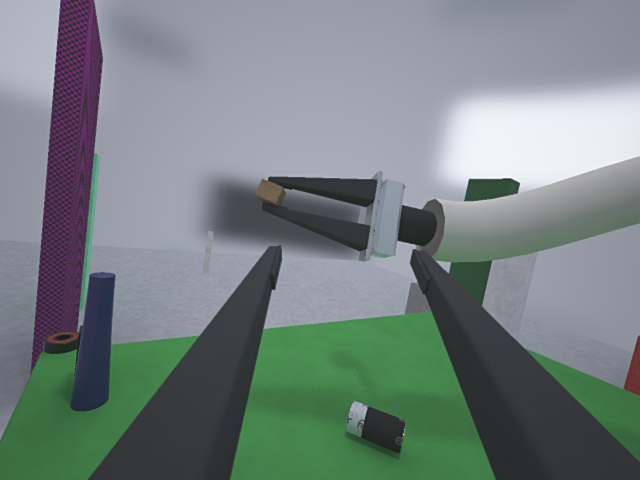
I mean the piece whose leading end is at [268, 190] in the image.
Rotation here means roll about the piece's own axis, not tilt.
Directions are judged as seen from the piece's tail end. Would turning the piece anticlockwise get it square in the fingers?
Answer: no
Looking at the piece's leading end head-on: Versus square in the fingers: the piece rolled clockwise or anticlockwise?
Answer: clockwise
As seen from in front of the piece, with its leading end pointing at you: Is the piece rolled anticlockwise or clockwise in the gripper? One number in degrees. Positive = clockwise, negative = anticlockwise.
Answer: 14
